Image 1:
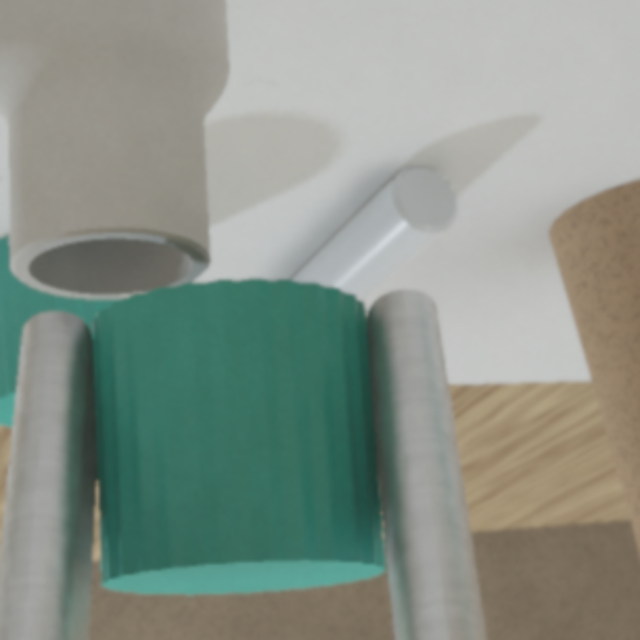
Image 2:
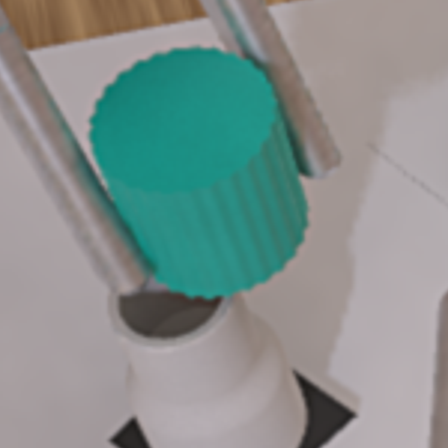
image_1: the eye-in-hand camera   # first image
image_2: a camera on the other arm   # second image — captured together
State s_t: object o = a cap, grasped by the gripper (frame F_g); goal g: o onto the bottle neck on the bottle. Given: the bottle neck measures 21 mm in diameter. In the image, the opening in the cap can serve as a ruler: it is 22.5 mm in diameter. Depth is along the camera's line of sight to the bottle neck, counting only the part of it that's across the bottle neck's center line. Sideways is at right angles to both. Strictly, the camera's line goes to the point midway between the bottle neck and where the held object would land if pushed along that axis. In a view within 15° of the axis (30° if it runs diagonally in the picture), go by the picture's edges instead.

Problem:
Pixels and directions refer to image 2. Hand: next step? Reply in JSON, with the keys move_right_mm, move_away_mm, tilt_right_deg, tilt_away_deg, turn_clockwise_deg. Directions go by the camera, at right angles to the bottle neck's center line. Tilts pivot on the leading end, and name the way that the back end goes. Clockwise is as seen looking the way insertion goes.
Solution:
{"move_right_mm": -11.6, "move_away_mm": -3.8, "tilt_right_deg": -1, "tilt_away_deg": 2, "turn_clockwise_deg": 0}
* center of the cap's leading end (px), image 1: [229, 319]
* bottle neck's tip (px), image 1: [110, 268]
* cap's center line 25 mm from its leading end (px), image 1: [242, 564]
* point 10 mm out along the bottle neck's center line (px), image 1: [113, 360]
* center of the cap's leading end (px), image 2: [221, 224]
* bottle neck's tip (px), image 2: [171, 295]
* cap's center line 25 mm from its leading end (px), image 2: [183, 124]
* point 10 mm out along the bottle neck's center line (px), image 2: [154, 257]
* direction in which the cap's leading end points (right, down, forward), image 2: [0.07, 0.52, 0.85]
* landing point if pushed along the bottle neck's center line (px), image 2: [232, 251]
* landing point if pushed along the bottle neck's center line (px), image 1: [225, 256]
